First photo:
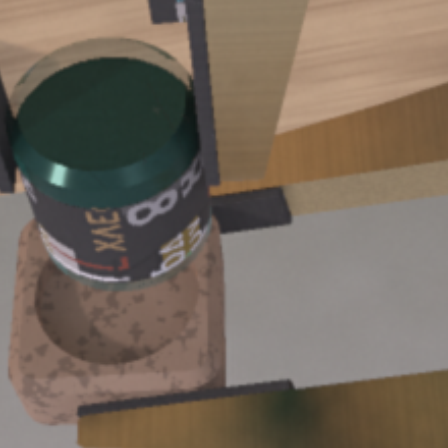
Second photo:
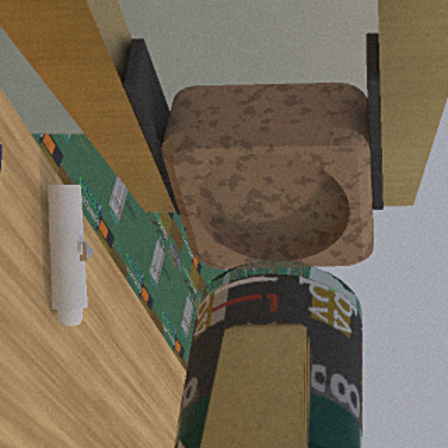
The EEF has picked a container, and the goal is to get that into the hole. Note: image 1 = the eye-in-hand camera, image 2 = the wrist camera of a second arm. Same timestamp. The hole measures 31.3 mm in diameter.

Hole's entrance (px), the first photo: (117, 290)
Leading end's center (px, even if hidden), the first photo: (128, 224)
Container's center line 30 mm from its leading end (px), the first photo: (103, 112)
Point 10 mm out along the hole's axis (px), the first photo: (108, 263)
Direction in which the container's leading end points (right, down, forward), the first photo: [-0.01, 0.51, 0.86]
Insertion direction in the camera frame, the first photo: [0.01, 0.51, 0.86]
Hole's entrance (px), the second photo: (273, 211)
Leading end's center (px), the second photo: (281, 306)
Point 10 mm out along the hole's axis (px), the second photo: (269, 247)
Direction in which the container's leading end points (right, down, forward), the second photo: [-0.02, -0.76, 0.65]
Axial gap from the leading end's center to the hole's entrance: 29.5 mm
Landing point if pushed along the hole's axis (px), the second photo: (291, 187)
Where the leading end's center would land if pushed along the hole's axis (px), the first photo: (150, 308)
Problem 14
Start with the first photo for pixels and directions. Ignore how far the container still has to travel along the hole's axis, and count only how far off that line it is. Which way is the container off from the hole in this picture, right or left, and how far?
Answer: Right, 5.1 mm
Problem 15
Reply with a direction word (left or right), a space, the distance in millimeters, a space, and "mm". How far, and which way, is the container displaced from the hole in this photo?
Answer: right 5.1 mm
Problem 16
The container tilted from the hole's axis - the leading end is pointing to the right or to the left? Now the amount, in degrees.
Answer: Left, 1°
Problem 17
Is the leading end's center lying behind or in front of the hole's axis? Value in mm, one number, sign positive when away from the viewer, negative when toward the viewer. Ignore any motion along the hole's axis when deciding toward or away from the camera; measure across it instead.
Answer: -5.8
